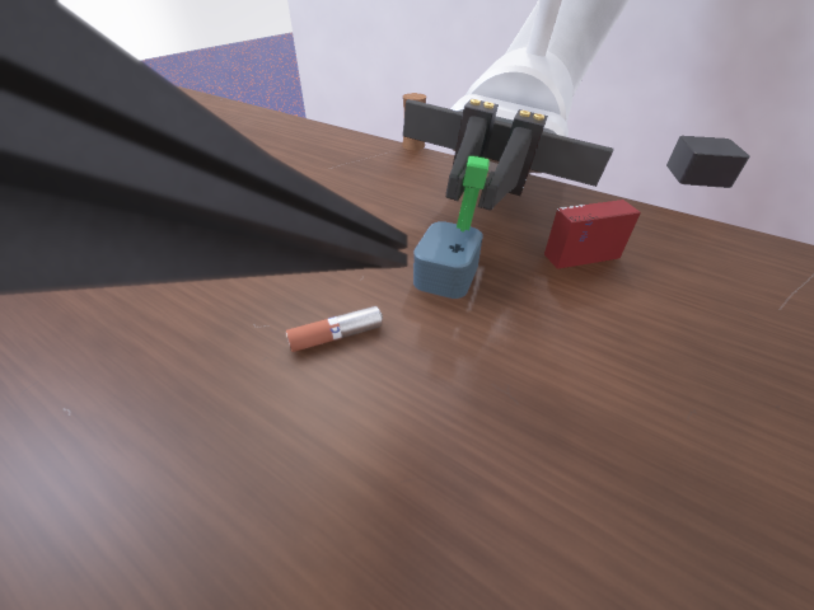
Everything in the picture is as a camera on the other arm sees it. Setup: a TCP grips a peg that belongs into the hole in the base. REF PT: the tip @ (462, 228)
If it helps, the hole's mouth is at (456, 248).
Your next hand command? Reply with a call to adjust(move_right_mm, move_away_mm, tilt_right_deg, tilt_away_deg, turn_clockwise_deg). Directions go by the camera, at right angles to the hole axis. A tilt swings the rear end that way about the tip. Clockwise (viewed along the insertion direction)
adjust(-2.2, -12.3, -6, 1, 10)
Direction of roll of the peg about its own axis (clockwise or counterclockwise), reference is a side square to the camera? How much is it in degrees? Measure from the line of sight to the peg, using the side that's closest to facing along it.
Unclear from this view: probably between 14° clockwise and 25° counterclockwise. I'd look again from closer, or from another side.
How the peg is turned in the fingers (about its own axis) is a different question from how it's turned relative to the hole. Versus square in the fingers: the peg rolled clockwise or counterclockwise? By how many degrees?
Can't tell exactly from this view: probably between 10° clockwise and 29° counterclockwise. I'd look again from closer, or from another side.
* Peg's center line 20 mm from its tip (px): (470, 194)
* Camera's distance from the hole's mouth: 21.1 cm
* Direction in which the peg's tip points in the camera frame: [-0.10, 0.71, 0.70]
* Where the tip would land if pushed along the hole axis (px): (461, 236)
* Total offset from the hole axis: 12.5 mm
